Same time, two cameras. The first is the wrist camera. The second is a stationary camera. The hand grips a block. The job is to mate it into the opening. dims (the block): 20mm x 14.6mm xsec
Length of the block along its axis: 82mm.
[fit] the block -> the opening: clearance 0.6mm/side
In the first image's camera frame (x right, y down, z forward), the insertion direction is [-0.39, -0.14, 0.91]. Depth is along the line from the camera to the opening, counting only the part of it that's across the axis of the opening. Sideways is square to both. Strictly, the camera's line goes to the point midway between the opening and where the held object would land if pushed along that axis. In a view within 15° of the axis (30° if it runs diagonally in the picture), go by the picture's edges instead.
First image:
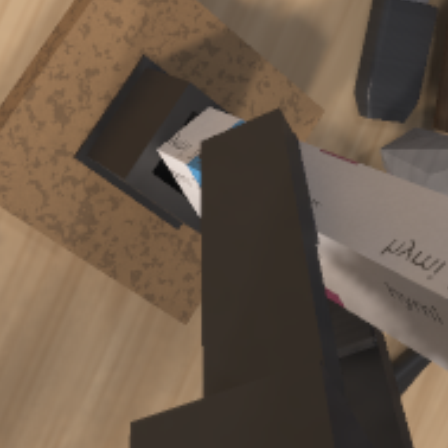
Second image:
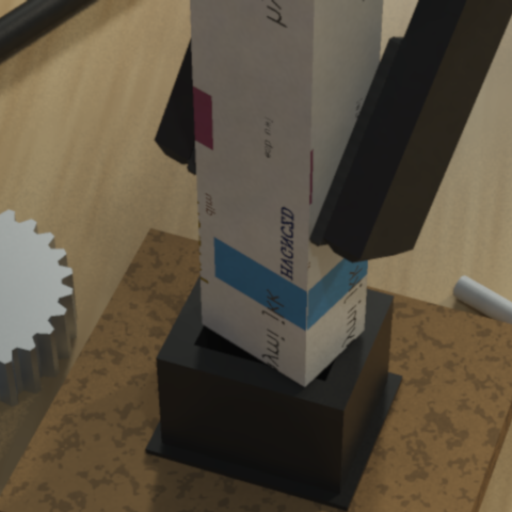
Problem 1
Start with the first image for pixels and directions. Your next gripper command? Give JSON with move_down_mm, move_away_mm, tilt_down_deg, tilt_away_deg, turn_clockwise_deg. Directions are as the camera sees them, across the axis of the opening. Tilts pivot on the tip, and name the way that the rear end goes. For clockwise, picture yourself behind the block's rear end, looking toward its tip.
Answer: {"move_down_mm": 0.5, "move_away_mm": 1.1, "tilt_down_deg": 0, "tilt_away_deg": 0, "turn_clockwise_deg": -19}
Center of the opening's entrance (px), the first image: (206, 167)
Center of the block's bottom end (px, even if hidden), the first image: (204, 163)
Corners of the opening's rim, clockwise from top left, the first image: (193, 110), (258, 162), (219, 222), (151, 172)
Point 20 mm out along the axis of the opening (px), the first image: (258, 193)
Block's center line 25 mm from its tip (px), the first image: (270, 196)
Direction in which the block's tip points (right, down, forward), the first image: [-0.39, -0.14, 0.91]
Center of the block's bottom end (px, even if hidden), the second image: (283, 329)
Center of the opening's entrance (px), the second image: (276, 326)
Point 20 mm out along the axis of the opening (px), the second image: (277, 235)
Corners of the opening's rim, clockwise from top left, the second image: (230, 273), (358, 308), (325, 381), (193, 344)
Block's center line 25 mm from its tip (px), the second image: (284, 213)
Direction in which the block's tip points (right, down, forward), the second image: [-0.03, 0.63, 0.77]
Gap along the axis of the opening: 0.2 mm
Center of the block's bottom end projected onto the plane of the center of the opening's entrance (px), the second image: (283, 329)
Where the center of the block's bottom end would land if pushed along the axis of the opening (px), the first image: (203, 163)
